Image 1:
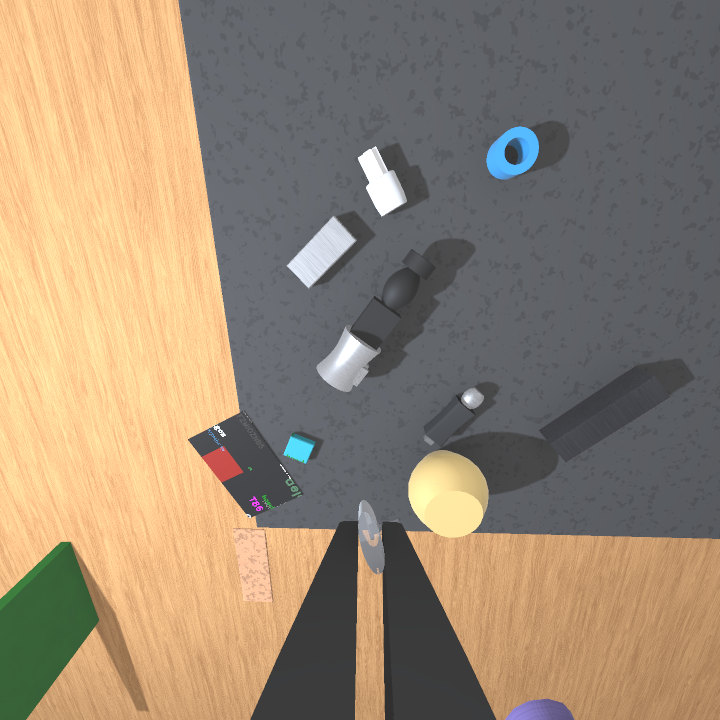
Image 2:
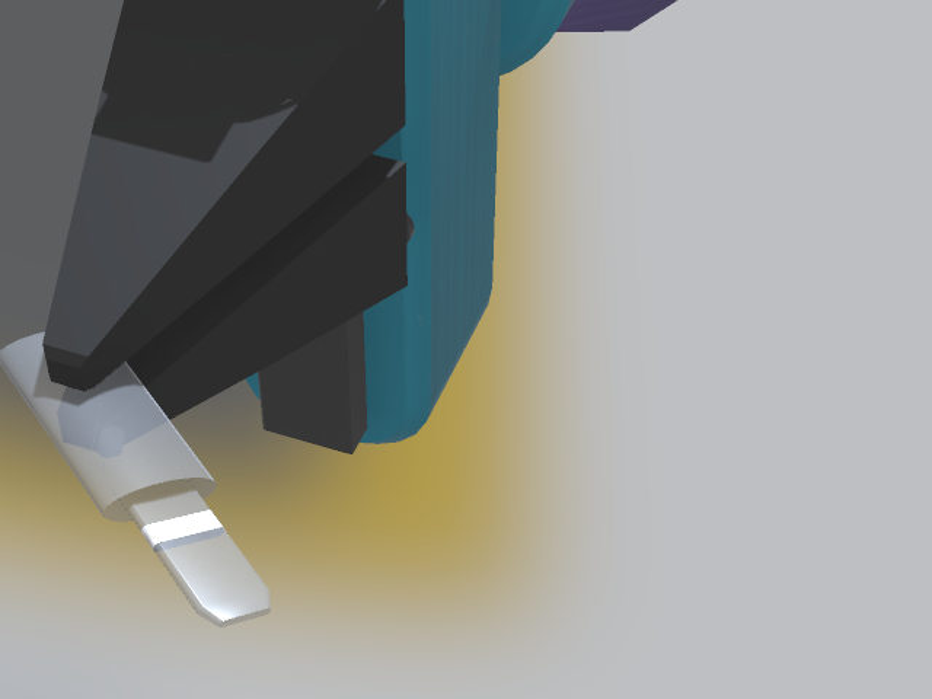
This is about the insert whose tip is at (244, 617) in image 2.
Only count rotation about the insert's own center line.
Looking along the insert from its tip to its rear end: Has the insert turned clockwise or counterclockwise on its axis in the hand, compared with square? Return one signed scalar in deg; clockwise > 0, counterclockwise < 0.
+17
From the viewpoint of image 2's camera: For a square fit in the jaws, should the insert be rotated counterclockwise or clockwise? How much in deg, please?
17° counterclockwise
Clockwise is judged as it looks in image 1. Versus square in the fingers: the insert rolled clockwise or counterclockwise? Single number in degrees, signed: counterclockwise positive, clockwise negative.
+17
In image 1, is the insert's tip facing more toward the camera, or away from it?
Away
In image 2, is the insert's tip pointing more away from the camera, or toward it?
Toward
